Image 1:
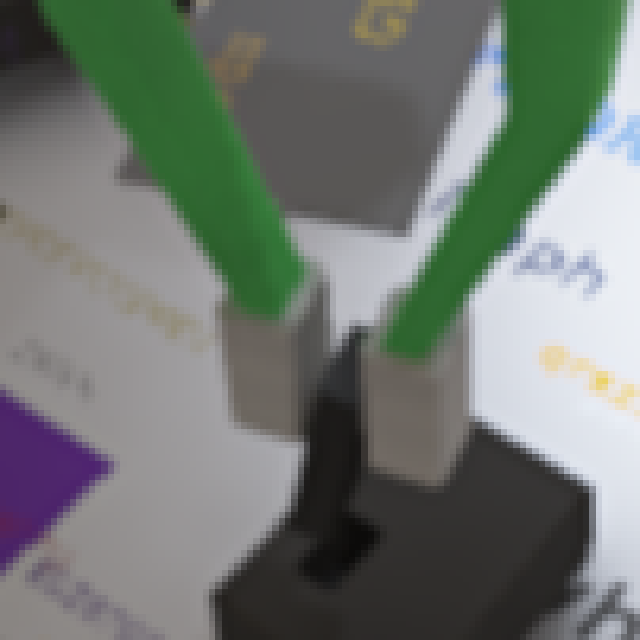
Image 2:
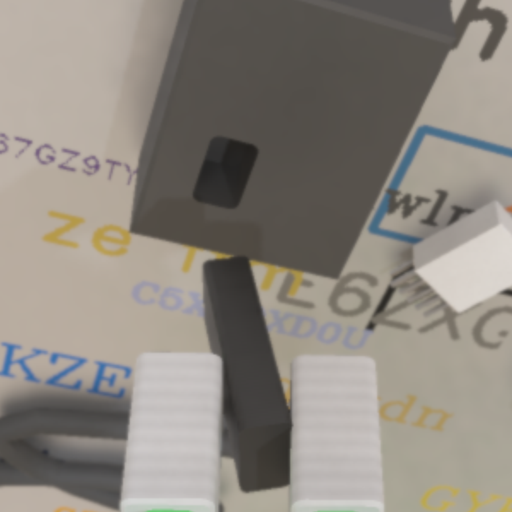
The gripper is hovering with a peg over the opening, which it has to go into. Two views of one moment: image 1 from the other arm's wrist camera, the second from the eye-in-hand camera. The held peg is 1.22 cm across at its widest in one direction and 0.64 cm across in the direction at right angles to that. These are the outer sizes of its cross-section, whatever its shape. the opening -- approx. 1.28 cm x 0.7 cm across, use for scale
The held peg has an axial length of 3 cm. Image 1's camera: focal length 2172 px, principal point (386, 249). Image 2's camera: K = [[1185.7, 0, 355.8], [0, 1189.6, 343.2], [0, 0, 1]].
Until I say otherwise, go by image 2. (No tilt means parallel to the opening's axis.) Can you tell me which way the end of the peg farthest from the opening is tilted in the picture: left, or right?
Right
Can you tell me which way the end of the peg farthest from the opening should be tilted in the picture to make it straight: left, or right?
Left
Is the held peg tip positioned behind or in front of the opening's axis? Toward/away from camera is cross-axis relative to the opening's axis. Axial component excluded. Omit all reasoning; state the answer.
Behind
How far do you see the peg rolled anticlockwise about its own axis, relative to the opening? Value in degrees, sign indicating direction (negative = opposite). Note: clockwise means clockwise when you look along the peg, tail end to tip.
16
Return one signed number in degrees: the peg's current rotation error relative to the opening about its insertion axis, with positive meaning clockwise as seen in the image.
-16
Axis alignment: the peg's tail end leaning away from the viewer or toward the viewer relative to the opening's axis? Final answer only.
Toward
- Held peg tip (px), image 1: (323, 502)
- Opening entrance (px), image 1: (339, 551)
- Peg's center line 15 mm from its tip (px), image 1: (340, 435)
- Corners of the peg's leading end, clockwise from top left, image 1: (319, 459), (362, 478), (328, 546), (283, 526)
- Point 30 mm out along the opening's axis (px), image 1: (327, 419)
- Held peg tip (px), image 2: (226, 291)
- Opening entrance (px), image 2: (225, 173)
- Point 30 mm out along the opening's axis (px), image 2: (216, 328)
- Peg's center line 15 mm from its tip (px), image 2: (245, 370)
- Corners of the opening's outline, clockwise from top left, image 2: (212, 133), (261, 146), (236, 211), (190, 199)
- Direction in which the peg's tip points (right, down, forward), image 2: [-0.23, -0.70, 0.67]
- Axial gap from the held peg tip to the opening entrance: 18.6 mm
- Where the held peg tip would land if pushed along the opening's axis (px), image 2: (231, 200)
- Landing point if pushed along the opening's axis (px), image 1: (331, 581)
